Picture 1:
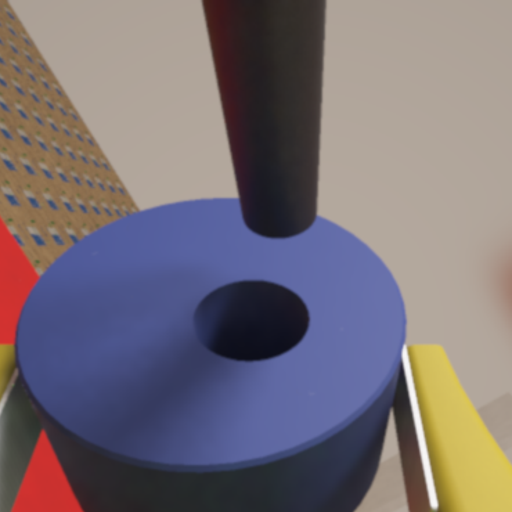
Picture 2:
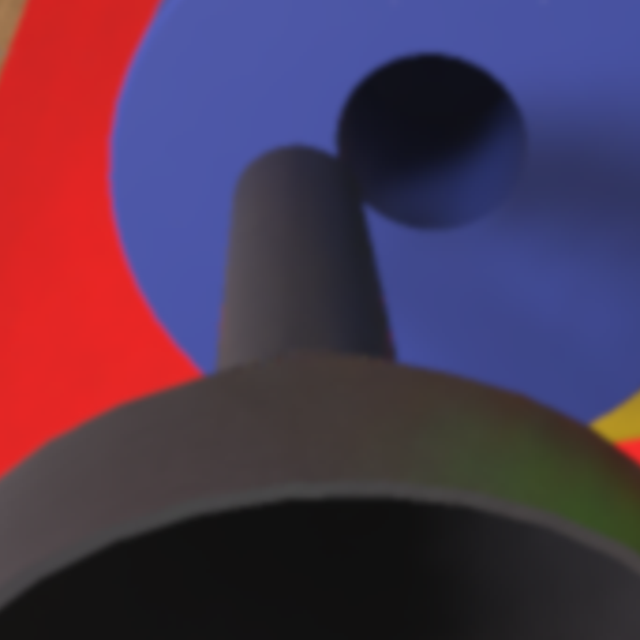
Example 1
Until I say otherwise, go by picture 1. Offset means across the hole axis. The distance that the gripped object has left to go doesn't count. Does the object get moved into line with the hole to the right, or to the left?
left

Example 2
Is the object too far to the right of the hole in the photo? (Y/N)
Y

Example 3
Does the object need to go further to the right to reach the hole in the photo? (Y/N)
N

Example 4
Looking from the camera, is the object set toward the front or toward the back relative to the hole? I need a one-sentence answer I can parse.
It is set toward the back.

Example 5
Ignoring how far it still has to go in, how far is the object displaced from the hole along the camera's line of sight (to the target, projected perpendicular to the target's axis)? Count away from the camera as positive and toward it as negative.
+10.3 mm

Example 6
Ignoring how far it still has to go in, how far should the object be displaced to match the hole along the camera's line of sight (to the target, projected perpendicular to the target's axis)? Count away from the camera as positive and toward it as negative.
-10.3 mm

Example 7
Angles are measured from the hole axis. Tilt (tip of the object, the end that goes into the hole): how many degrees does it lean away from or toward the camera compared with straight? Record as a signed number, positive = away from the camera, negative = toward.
7°

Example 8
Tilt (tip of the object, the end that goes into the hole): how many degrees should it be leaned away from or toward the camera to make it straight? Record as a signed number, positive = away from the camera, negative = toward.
-7°

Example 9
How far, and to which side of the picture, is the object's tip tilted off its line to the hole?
3° to the right
